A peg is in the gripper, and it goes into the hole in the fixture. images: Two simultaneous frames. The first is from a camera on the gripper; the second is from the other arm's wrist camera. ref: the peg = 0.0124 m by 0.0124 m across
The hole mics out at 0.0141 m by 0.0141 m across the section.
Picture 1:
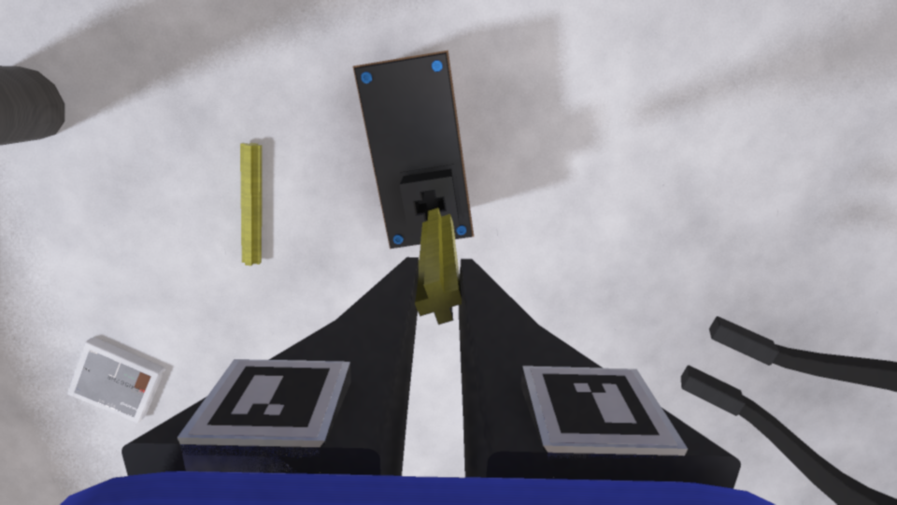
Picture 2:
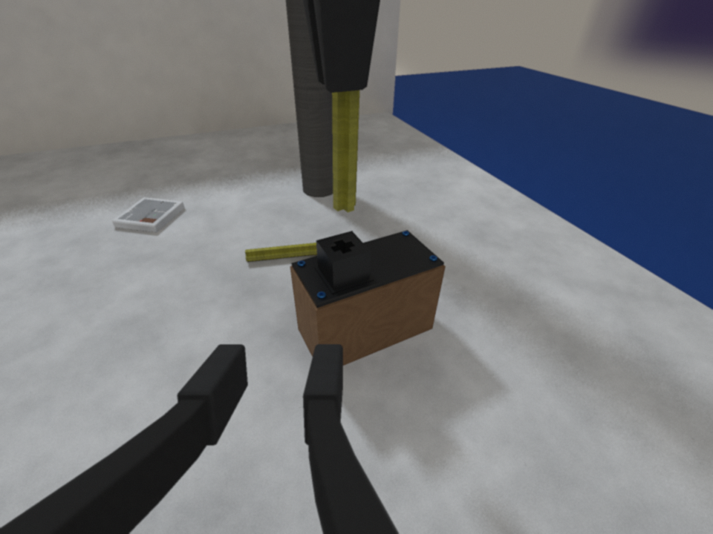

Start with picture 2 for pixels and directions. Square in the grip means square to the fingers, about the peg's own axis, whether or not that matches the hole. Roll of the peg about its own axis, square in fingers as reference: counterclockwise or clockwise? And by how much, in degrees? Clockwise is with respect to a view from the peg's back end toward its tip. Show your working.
Across its tip, its midline runs from [335, 209] to [353, 203]
Square in the fingers, that would run from [333, 208] to [355, 205]
So it's rolled about 19° counterclockwise
=> counterclockwise, 19°
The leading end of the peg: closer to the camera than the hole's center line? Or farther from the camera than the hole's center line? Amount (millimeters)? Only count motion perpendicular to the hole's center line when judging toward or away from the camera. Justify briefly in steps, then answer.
Picture 2: tip at [344, 206], hole at [342, 245]
Picture 1: tip at [437, 222], hole at [429, 206]
Let g be the gap along the axis, d the offset away from picture 2's camera, and s the offset to the right in picture 2
s ≈ 1.3 mm
In picture 2 it looks 21.8 mm out along the axis: 0.82 g + 0.58 d = 21.8
In picture 1 it looks 4.4 mm across the axis (right is positive): -0.99 d + 0.14 s = 4.4
Solving: g = 29.6 mm, d = -4.3 mm
=> closer, 4.3 mm
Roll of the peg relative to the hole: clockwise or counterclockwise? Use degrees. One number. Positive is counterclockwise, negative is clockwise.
9
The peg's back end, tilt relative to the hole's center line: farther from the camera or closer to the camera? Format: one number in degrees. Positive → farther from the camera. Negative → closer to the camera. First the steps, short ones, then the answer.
If it were straight, the peg would be seen about 61° from end-on
It's seen about 60° from end-on
Its back end leans 61 - 60 = 1° closer to the camera, so its tip points farther from the camera
=> -1
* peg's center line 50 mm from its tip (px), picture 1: [438, 262]
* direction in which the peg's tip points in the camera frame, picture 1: [-0.02, -0.32, 0.95]
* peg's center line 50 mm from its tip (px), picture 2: [345, 114]
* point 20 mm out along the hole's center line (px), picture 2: [342, 217]
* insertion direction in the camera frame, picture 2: [-0.01, 0.78, 0.62]
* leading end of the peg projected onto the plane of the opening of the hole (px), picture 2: [345, 249]
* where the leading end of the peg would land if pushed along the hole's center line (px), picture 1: [438, 206]
